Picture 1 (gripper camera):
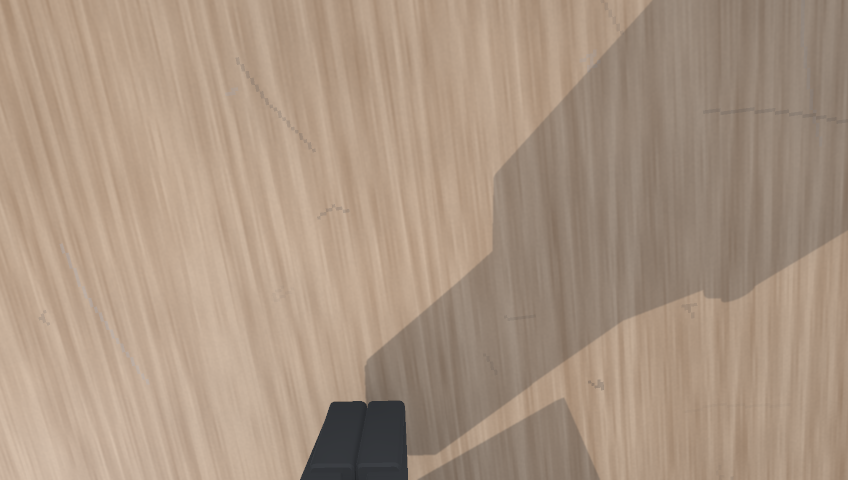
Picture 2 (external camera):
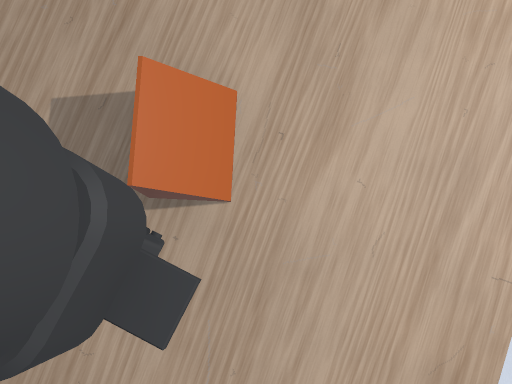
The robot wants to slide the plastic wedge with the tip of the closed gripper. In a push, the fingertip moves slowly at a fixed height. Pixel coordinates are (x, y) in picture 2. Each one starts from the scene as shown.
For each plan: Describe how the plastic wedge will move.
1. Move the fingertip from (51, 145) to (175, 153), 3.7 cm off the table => It slides, and turns counterclockwise by about 40° (seen from above).
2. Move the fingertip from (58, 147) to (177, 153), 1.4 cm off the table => It slides, and turns counterclockwise by about 30° (seen from above).
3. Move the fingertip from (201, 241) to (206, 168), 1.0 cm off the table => It slides, and turns counterclockwise by about 25° (seen from above).
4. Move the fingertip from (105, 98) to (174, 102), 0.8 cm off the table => It slides, and turns clockwise by about 40° (seen from above).
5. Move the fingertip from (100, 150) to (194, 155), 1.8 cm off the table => It slides, and turns counterclockwise by about 45° (seen from above).
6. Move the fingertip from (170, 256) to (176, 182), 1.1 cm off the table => It slides along with almost no turn.
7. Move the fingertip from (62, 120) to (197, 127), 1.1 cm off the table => It slides, and turns clockwise by about 25° (seen from above).
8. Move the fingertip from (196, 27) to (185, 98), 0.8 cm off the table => It slides along with almost no turn.
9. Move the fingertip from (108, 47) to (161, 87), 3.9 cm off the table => It slides, and turns clockwise by about 25° (seen from above).
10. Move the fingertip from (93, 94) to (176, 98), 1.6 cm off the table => It slides, and turns clockwise by about 40° (seen from above).
